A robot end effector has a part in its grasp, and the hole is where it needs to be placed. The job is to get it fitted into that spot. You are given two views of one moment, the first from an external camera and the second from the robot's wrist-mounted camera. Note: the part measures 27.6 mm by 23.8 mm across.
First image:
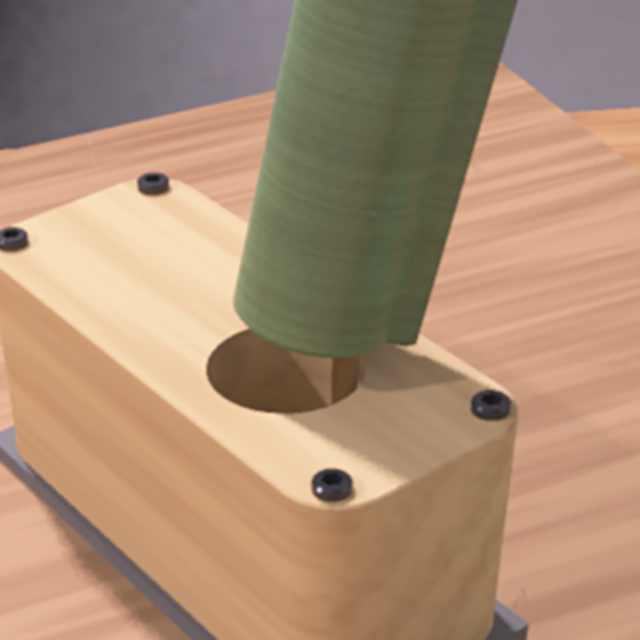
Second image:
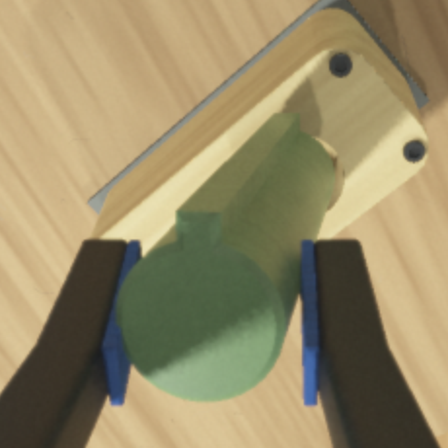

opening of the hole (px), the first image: (285, 366)
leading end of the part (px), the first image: (309, 321)
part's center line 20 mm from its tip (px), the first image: (341, 193)
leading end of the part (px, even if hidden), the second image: (287, 176)
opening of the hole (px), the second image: (297, 179)
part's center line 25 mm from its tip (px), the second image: (274, 197)
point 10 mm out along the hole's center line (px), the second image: (298, 194)
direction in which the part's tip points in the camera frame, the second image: [0.12, -0.28, 0.95]
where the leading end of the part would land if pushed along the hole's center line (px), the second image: (287, 166)
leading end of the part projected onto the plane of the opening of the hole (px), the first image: (309, 356)
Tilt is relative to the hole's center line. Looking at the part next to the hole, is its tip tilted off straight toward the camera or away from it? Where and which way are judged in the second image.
Its tip is tilted off away from the camera.
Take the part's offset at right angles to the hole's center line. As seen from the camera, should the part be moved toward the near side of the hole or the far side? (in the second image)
far
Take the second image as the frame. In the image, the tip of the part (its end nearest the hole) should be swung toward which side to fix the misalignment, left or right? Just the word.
left
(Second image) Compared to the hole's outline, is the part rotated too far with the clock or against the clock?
with
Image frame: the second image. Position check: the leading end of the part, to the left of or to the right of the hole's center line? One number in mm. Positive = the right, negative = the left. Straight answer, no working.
-2.6
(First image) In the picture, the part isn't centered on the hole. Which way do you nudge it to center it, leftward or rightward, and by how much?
Leftward, 3.5 mm
